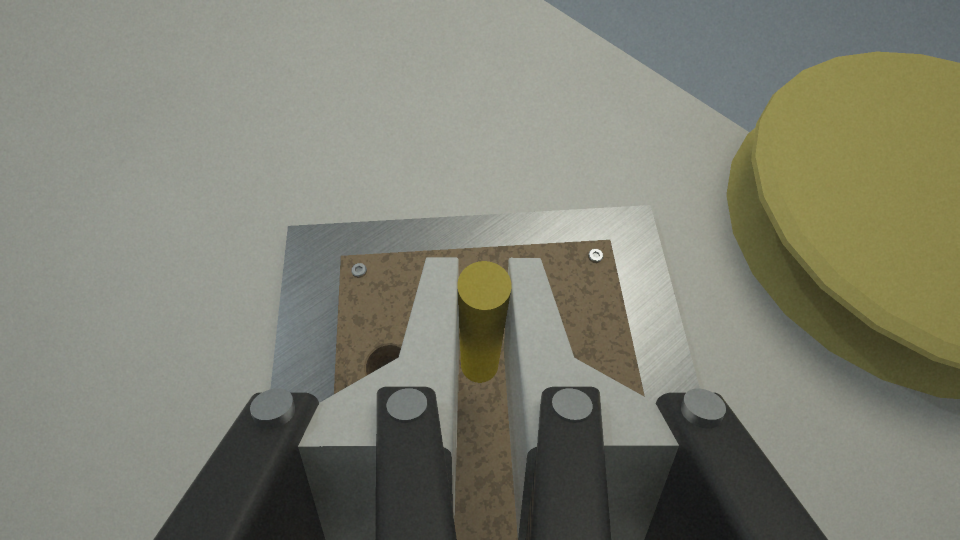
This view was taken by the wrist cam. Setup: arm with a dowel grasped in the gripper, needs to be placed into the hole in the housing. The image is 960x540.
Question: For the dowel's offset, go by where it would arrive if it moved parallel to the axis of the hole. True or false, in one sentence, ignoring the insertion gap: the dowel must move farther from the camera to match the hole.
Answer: True, it must move farther from the camera.
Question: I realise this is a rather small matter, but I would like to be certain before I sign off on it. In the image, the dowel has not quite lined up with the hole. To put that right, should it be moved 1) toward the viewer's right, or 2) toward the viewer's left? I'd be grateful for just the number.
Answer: 2
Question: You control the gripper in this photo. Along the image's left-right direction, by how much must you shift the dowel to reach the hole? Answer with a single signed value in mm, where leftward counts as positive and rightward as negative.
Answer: +20.6 mm
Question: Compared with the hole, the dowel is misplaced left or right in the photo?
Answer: Right
